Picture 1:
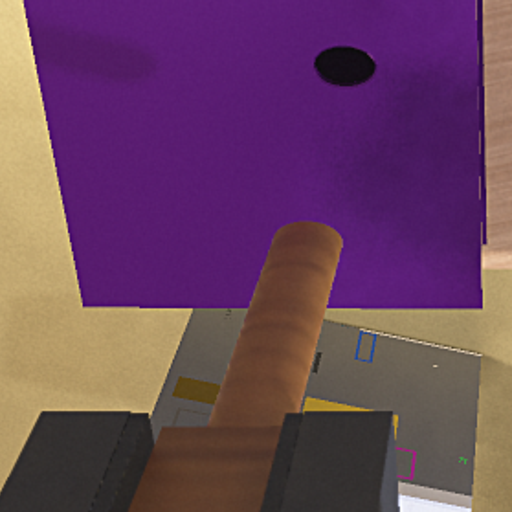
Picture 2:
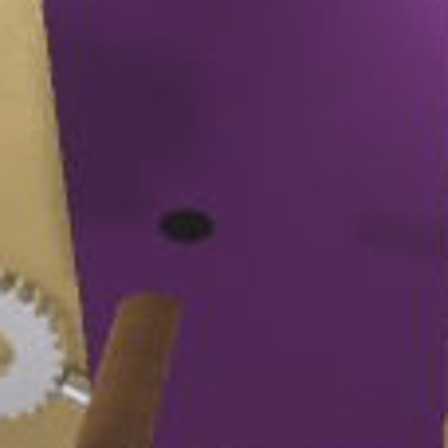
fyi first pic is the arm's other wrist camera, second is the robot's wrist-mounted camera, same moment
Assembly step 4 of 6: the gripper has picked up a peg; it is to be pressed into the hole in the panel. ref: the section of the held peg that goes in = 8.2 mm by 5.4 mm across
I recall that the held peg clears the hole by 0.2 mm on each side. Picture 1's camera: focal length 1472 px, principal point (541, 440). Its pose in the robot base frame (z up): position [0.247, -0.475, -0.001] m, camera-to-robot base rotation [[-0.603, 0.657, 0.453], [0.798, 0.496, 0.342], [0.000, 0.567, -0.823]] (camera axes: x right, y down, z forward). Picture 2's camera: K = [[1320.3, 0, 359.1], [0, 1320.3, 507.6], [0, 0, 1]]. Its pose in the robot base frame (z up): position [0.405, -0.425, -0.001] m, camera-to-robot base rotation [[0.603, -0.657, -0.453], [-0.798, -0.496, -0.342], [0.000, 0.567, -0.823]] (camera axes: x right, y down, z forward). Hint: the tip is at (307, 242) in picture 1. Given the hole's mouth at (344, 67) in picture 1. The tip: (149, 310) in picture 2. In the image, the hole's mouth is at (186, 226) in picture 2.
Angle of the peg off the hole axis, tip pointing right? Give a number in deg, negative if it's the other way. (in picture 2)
0
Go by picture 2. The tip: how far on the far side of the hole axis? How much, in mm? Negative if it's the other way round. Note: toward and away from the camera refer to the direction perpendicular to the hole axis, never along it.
-6
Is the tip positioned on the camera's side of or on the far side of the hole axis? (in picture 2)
camera's side
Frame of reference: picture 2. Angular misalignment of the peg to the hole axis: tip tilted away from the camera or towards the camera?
towards
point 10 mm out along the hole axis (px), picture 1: (336, 94)
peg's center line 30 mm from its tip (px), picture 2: (114, 435)
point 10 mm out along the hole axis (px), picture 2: (179, 252)
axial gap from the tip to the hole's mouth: 42 mm
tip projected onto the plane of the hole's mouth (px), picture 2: (184, 191)
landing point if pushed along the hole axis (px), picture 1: (346, 107)
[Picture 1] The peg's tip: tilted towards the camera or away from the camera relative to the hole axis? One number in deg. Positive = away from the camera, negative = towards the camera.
2
